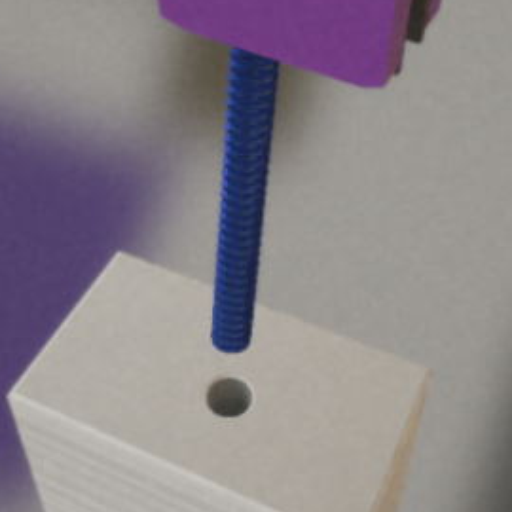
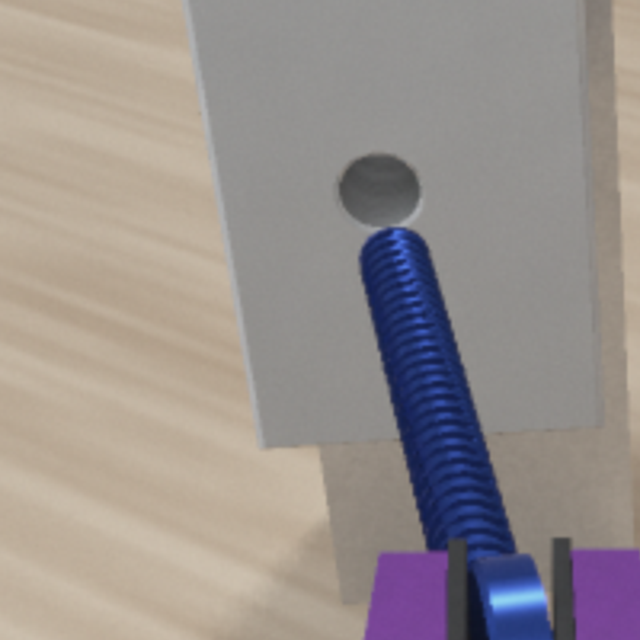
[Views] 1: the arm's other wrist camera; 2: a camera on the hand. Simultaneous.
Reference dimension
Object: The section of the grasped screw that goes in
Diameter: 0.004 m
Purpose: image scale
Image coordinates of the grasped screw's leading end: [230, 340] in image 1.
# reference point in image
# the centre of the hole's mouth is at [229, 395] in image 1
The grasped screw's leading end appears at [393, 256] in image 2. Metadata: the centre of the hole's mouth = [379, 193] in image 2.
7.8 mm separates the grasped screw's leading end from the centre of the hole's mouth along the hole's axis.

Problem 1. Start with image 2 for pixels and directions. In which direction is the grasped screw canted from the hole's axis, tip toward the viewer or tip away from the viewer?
Away
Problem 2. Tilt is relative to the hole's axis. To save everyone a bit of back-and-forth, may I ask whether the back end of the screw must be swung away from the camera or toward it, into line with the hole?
Away
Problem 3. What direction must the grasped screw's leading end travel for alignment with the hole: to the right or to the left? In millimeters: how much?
1 mm left
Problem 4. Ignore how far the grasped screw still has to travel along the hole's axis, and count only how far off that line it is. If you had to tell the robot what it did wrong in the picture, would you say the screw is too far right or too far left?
I'd say it's too far right.
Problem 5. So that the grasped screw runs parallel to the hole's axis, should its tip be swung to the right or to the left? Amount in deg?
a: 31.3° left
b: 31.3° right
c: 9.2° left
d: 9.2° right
d
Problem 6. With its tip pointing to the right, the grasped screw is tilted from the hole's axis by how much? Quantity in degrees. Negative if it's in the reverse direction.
-9.2
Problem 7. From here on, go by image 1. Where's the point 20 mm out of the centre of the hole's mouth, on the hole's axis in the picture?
[227, 265]
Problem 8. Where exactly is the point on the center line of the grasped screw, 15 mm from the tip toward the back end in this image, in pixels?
[241, 216]
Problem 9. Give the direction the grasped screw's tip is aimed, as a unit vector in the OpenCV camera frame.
[-0.07, 0.81, 0.59]
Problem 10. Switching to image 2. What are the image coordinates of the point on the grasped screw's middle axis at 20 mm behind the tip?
[448, 461]
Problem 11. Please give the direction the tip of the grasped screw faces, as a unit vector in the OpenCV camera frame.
[-0.16, -0.61, 0.78]
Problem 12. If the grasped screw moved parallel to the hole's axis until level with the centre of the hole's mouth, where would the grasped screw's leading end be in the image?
[397, 187]
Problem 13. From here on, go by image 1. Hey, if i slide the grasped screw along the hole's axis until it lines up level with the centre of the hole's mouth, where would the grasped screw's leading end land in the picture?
[231, 386]
